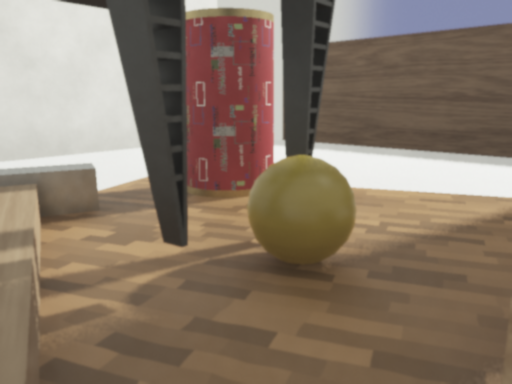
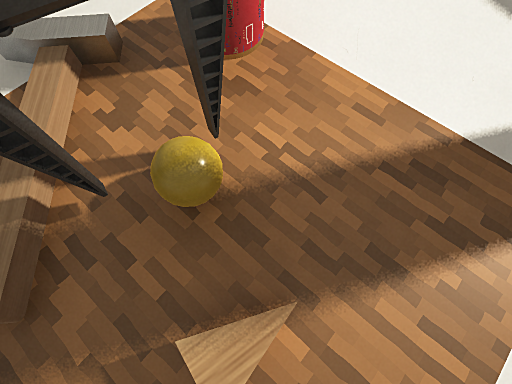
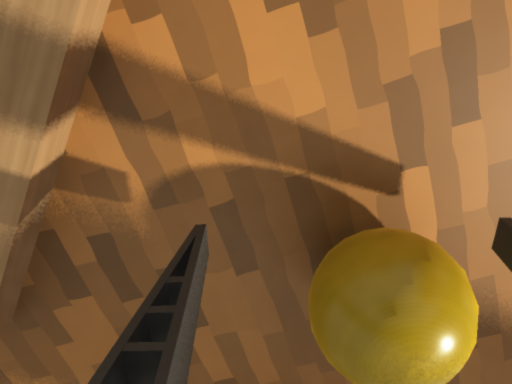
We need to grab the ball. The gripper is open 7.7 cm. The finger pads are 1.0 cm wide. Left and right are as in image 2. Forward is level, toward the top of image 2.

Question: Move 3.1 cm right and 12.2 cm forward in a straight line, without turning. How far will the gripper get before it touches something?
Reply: About 8.8 cm
